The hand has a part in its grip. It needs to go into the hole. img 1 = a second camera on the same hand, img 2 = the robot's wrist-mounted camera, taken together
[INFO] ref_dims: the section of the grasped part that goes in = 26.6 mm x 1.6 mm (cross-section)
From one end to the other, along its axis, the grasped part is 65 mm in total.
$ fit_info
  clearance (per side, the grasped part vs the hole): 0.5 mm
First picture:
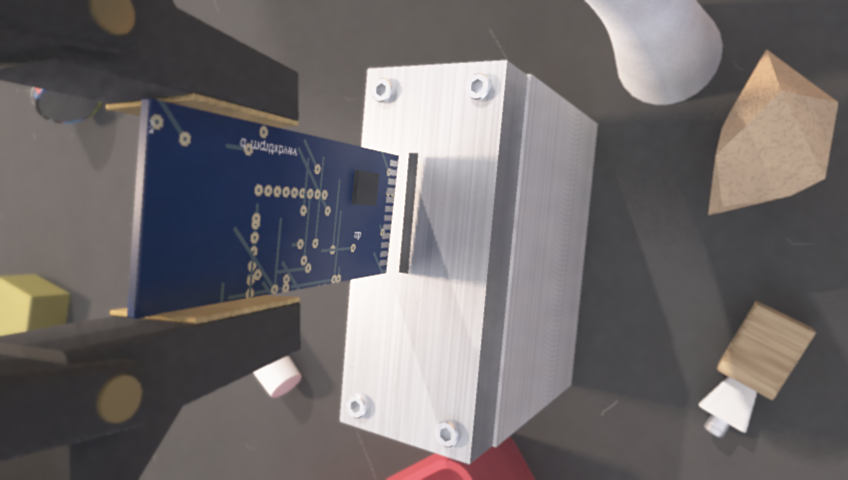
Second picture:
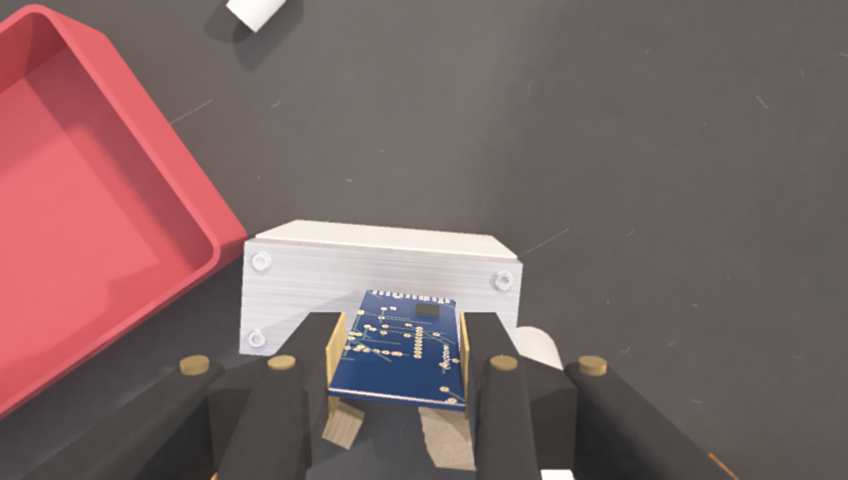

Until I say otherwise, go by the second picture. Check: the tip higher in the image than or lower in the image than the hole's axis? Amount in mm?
higher, 2.5 mm

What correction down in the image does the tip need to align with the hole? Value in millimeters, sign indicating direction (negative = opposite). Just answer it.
2.5

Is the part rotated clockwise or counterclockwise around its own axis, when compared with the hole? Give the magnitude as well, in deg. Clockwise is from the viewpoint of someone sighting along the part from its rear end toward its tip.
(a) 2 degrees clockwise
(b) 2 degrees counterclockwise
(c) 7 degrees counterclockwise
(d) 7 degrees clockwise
a

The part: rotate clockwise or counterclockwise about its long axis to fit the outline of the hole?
counterclockwise

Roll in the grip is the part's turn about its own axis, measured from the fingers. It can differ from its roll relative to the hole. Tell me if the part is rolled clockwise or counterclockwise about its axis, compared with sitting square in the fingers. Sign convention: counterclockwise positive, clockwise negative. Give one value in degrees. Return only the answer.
-7

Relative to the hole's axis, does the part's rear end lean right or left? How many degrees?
left, 2 degrees

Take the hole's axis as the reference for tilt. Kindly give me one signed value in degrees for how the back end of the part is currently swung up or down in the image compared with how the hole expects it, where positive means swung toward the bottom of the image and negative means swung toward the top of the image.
+6°

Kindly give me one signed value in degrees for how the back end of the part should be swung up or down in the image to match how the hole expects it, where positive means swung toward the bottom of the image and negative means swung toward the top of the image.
-6°
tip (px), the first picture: [390, 214]
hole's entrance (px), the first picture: [408, 213]
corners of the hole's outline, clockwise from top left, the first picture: [408, 152], [418, 152], [408, 274], [398, 272]
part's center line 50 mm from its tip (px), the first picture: [228, 211]
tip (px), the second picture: [410, 296]
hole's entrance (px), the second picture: [411, 302]
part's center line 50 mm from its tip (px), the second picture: [401, 367]
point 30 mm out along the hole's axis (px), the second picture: [410, 327]
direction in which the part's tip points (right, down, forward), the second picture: [0.02, -0.21, 0.98]
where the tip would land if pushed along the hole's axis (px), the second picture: [410, 294]
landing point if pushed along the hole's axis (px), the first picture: [399, 215]
